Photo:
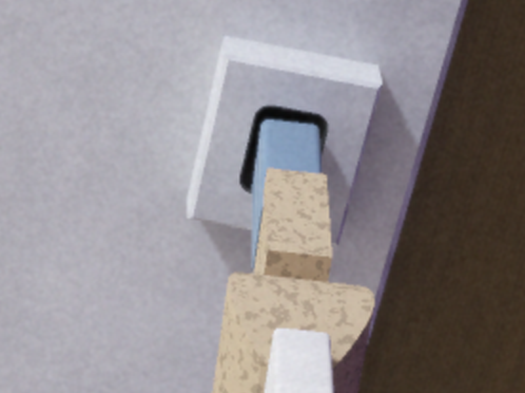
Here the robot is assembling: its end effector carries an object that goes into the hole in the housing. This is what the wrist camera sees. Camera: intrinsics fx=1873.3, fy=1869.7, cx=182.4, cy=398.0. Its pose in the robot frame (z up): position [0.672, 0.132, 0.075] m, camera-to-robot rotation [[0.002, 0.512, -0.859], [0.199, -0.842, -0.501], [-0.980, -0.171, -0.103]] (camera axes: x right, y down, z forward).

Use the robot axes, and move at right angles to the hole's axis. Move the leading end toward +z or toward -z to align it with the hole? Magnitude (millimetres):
+z, 0.2 mm
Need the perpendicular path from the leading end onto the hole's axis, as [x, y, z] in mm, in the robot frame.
[0.0, 0.1, 0.2]
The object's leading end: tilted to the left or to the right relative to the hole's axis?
Right
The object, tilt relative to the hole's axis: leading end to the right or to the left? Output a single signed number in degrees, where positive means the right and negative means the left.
2
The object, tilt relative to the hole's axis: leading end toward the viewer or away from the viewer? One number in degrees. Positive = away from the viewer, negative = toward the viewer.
-1
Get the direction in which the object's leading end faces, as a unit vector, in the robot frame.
[-1.00, 0.04, -0.03]
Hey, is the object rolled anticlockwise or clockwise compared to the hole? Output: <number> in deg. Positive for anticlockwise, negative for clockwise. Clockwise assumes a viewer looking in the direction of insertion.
5
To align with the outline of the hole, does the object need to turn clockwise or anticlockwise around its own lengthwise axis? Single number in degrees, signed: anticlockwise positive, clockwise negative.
-5
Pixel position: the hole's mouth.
x=283, y=154
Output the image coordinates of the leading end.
x=285, y=157
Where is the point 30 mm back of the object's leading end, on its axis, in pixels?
x=289, y=316
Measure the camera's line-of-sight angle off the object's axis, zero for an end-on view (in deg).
25 deg
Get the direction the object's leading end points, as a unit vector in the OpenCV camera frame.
[0.03, -0.54, 0.84]
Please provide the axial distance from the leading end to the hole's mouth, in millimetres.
0.3 mm
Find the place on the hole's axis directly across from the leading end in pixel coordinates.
x=283, y=155
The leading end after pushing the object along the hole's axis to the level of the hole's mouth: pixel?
x=285, y=155
